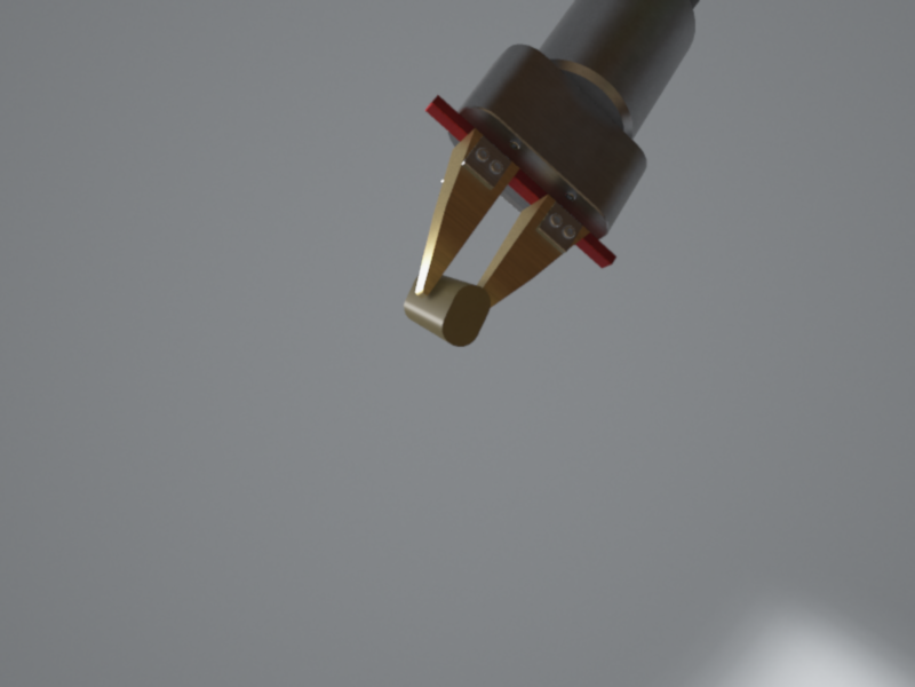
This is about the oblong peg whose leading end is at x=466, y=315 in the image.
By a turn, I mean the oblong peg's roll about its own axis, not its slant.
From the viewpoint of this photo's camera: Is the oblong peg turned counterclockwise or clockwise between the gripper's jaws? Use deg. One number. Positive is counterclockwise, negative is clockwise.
13
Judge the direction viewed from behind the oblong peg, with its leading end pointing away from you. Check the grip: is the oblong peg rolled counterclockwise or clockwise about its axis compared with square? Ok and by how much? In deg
clockwise, 13°
